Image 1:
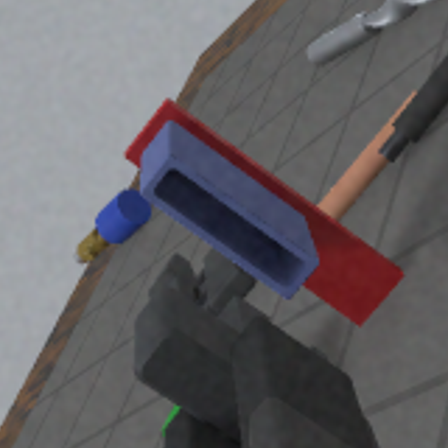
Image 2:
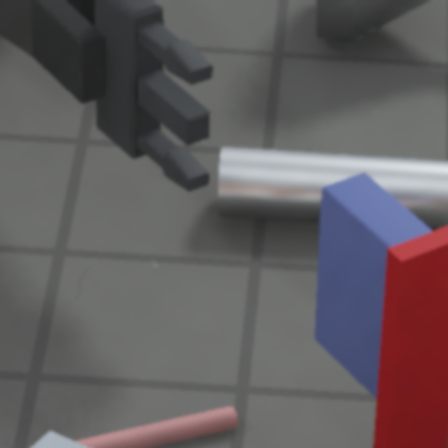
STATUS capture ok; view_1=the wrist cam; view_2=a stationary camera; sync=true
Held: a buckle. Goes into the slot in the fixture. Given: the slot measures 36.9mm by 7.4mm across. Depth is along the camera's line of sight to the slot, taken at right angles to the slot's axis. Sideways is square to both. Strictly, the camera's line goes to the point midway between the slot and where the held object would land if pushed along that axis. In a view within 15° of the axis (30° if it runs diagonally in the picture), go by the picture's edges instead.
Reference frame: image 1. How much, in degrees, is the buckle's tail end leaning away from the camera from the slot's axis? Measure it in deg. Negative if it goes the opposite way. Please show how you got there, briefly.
If it were straight, the buckle would be seen about 25° from end-on
It's seen about 24° from end-on
Its tail end leans 25 - 24 = 1° toward the camera, so its leading end points away from the camera
Answer: -1
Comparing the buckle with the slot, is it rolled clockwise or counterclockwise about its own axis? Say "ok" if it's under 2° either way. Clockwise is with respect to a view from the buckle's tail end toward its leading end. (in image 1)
ok
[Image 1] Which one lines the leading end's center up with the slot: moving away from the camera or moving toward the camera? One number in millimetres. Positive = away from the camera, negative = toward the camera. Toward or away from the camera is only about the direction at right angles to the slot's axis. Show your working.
Image 1: leading end at (241, 318), slot at (230, 228)
Image 2: leading end at (199, 129), slot at (338, 257)
Let g be the gap along the axis, d the offset away from image 1's camera, and s the offset to the right in image 1
s ≈ -0.4 mm
In image 1 it looks 15.0 mm out along the axis: 0.36 g + 0.93 d = 15.0
In image 2 it looks 42.2 mm out along the axis: 0.76 g - 0.64 d - 0.07 s = 42.2
Solving: g = 52.1 mm, d = -4.0 mm
Answer: 4.0
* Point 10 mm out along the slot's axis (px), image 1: (233, 246)
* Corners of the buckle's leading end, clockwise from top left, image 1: (175, 251), (328, 356), (306, 383), (153, 279)
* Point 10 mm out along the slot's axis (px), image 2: (312, 233)
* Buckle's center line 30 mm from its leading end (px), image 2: (126, 67)
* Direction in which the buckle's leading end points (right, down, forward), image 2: [0.61, 0.57, -0.54]
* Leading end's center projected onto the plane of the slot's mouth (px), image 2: (329, 249)
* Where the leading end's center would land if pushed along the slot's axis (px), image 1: (226, 211)
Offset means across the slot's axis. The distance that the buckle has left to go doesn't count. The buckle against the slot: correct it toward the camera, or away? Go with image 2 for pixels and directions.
away
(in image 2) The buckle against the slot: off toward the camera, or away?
toward the camera
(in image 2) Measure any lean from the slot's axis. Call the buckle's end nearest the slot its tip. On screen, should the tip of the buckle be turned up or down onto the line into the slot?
down
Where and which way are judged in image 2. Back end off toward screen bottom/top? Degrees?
Toward screen bottom, 2°
